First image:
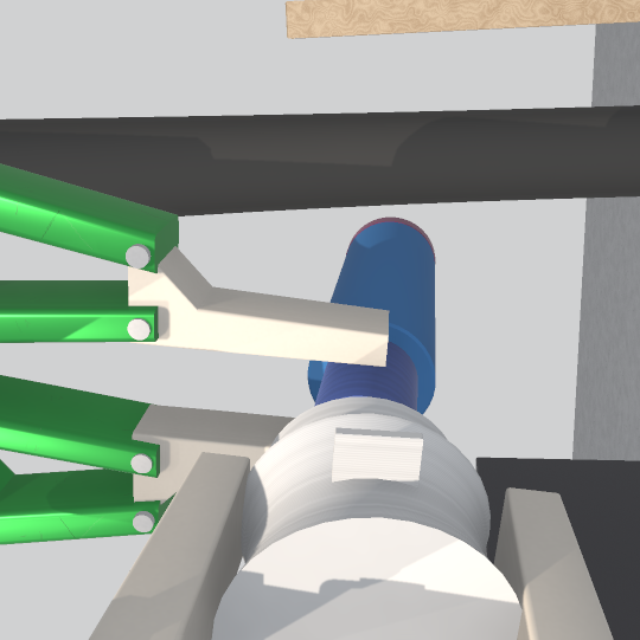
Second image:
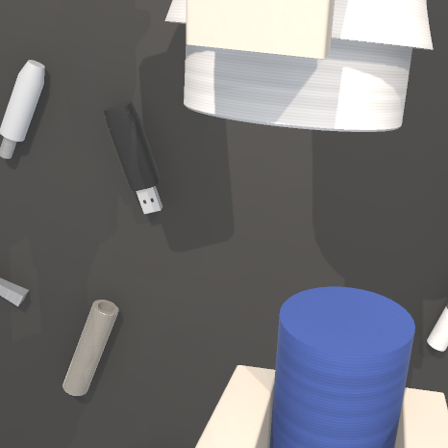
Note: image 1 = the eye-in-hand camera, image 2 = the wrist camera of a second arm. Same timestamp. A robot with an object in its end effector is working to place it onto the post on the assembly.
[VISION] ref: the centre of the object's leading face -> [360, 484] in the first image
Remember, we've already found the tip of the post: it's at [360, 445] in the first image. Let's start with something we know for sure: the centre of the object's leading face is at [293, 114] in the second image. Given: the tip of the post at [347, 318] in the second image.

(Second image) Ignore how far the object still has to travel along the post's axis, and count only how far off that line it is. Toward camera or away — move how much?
2.3 mm toward the camera.
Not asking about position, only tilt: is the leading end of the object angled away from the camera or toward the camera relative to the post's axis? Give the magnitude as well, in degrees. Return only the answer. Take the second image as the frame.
Toward, 6 degrees
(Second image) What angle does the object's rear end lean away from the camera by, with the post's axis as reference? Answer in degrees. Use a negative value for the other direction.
6
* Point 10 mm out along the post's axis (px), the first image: [355, 473]
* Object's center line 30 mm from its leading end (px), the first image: [367, 631]
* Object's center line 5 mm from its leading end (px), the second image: [296, 77]
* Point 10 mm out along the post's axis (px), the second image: [354, 258]
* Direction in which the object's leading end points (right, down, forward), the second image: [-0.10, 0.94, 0.32]
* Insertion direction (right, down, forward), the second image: [-0.09, 0.90, 0.42]
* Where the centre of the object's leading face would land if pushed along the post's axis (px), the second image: [279, 303]
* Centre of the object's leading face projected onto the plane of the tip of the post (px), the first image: [373, 395]
